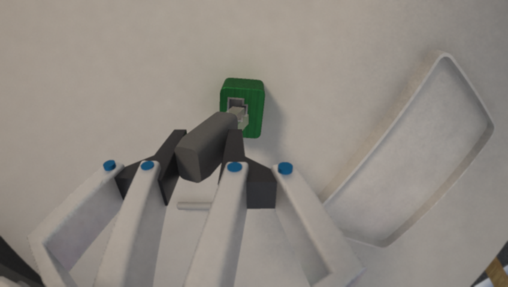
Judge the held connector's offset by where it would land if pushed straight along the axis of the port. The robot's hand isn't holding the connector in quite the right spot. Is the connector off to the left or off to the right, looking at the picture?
It's off to the right.

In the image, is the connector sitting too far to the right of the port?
Yes

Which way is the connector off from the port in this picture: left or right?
right

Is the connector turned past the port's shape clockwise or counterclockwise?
counterclockwise

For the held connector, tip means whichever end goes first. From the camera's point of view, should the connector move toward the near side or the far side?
Toward the near side.

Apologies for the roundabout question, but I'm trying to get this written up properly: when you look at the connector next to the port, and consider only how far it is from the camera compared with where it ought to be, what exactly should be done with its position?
Move it closer to the camera

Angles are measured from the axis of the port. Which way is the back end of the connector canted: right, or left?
It's canted left.
